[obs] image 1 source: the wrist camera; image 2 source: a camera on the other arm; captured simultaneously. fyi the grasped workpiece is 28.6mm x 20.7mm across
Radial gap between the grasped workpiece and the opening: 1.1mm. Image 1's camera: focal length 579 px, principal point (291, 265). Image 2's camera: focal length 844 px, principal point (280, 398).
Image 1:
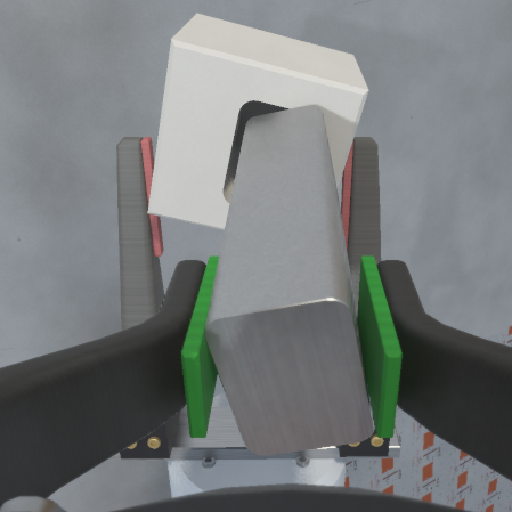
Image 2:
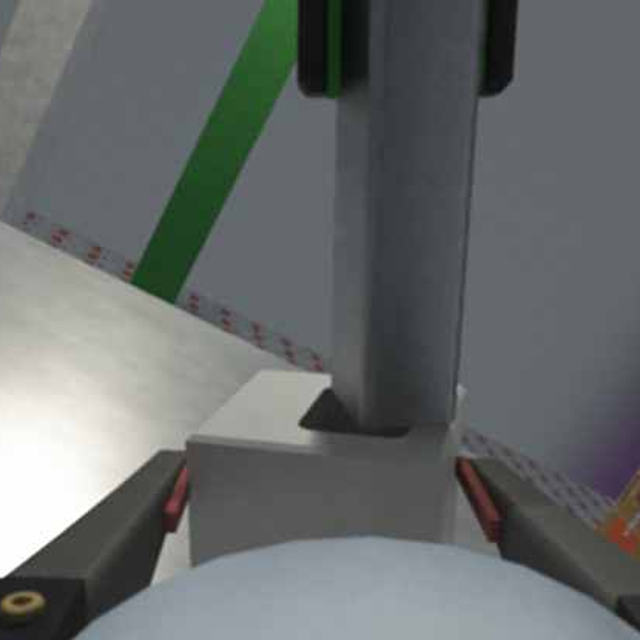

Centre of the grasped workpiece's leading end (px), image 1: (293, 161)
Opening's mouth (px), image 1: (271, 162)
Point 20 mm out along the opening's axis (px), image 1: (269, 192)
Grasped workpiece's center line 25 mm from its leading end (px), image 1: (293, 203)
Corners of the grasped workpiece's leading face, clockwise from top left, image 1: (242, 118), (321, 102), (339, 201), (267, 215)
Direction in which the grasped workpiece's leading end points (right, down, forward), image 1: [0.00, -0.54, 0.84]
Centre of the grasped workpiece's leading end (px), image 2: (389, 402)
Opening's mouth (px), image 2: (362, 409)
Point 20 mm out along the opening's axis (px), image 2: (365, 318)
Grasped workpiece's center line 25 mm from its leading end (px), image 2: (394, 287)
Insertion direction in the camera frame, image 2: [0.00, 0.95, 0.32]
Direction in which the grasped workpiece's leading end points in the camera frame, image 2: [0.00, 0.94, 0.34]
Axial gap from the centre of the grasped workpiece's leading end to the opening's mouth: 1.5 mm
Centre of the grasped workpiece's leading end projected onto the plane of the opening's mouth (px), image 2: (389, 408)
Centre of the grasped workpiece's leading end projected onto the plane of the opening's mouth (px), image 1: (293, 159)
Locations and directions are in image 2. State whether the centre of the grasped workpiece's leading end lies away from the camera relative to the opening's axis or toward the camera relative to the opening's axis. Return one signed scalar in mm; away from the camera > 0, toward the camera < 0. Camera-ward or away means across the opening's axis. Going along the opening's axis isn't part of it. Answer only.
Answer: +1.2
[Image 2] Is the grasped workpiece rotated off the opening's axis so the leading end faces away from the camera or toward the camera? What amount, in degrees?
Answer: 1° away
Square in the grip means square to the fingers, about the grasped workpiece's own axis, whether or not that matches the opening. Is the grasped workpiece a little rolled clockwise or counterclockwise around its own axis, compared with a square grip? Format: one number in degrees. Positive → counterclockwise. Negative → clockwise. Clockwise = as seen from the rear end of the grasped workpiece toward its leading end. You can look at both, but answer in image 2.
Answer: +12
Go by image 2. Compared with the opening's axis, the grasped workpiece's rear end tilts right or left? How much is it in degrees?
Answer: 0°
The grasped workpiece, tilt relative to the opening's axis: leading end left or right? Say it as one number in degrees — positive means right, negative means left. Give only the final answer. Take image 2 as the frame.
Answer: 0
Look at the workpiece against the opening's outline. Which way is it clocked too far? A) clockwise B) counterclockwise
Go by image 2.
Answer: B
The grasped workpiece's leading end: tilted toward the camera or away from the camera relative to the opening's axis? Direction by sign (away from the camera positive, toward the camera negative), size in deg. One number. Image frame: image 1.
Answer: -1
